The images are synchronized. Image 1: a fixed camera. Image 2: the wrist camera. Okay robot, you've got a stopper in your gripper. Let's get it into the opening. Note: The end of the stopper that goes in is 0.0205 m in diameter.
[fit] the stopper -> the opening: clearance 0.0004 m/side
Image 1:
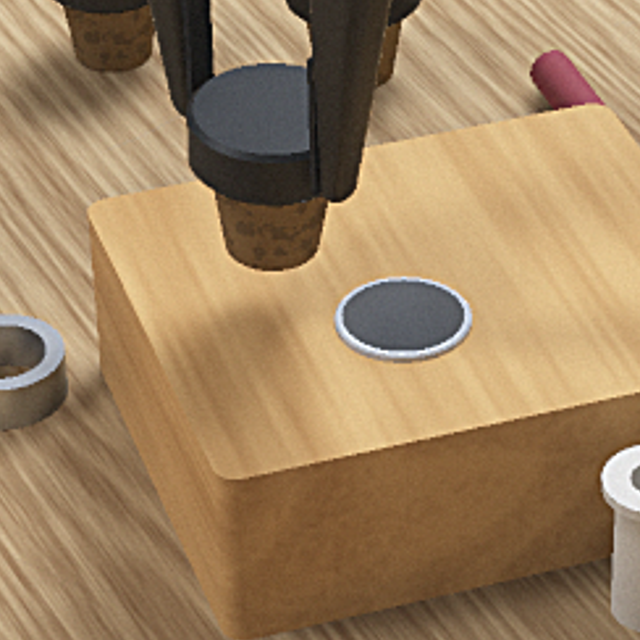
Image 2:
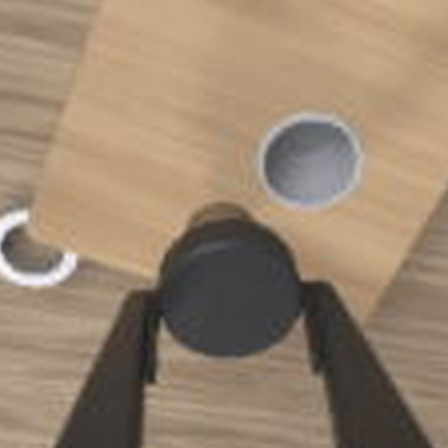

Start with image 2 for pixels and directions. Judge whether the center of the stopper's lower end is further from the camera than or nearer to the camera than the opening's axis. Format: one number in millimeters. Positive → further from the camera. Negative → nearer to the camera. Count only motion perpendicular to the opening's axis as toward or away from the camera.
9

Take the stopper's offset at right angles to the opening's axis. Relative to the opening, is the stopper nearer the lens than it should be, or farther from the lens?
Farther

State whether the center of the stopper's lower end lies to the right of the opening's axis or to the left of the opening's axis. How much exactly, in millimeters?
22 mm left

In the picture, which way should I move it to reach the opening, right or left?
right
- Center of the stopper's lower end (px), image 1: (272, 242)
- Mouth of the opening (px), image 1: (403, 315)
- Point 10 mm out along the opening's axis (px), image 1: (402, 267)
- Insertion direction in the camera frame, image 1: [0.01, 0.75, 0.66]
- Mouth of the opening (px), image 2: (310, 164)
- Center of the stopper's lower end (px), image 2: (221, 234)
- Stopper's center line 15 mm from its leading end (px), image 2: (226, 270)
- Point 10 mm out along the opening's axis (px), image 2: (315, 184)
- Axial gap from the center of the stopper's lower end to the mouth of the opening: 10 mm
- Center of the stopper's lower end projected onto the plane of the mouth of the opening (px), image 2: (220, 212)
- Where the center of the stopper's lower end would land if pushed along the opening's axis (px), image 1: (274, 292)
